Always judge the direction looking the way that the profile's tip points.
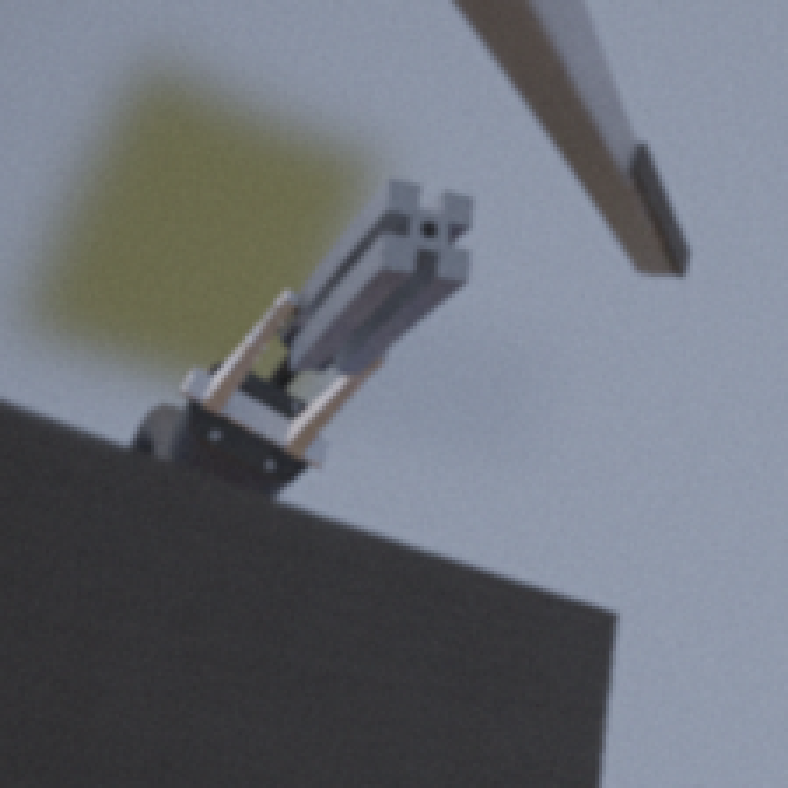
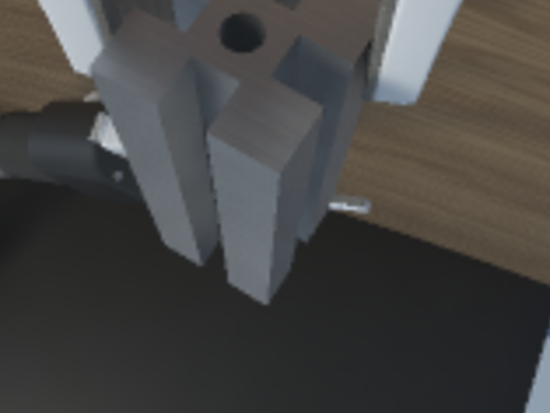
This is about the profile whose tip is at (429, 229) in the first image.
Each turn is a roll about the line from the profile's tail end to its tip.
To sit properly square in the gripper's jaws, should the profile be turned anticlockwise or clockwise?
Anticlockwise
